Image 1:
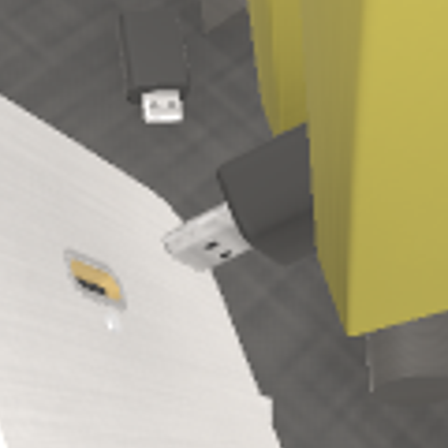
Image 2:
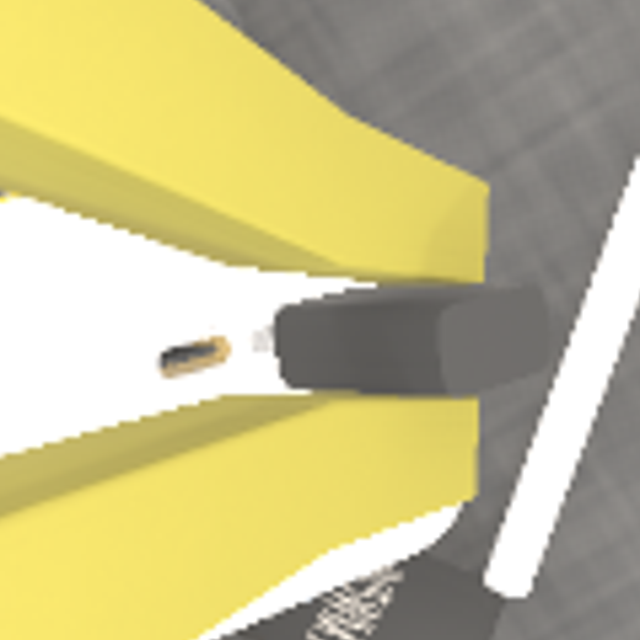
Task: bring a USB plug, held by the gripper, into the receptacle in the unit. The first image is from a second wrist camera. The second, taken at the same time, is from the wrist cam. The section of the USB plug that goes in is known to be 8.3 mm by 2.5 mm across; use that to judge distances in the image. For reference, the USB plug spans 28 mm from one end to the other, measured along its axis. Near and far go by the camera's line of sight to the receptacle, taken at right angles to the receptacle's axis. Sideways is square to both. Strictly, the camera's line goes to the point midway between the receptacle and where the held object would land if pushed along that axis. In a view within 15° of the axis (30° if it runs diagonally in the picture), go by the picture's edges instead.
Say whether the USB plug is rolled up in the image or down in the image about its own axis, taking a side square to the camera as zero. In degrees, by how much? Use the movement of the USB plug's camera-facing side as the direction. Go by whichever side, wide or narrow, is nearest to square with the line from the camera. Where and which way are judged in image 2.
13° down

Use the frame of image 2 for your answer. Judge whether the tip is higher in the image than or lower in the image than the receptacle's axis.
Higher

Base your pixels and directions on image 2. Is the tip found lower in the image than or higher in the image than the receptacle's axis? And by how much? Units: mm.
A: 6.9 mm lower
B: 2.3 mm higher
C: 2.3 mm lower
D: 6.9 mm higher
B

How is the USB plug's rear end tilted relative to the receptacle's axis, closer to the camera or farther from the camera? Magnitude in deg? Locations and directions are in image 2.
0°

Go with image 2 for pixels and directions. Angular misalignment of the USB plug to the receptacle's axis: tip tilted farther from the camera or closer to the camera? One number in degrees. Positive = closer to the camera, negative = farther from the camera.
0

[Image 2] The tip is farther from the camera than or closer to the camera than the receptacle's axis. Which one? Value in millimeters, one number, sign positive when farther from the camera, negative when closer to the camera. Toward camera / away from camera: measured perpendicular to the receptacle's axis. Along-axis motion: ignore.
+5.8

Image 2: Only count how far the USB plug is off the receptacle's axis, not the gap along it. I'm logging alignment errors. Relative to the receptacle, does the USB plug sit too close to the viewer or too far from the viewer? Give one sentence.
It sits too far from the viewer.

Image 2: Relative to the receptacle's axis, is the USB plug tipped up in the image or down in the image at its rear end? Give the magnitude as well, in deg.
0°

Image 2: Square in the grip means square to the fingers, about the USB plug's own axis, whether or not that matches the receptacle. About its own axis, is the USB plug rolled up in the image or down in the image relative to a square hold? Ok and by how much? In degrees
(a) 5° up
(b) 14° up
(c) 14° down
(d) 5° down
c
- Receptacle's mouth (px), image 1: [96, 280]
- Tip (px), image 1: [181, 255]
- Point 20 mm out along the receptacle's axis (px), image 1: [305, 171]
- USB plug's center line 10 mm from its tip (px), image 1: [280, 205]
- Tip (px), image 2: [281, 335]
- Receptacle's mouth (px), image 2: [194, 356]
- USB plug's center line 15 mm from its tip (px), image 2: [386, 337]
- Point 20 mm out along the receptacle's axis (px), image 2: [326, 361]
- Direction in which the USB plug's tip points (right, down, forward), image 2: [-0.76, -0.11, 0.64]
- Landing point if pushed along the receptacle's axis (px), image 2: [244, 334]
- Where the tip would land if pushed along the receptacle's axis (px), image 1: [125, 285]

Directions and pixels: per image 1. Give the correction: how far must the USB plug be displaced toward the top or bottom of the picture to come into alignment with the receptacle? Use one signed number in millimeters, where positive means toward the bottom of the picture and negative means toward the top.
-1.7 mm

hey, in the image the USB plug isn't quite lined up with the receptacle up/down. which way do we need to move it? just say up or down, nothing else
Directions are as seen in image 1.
up
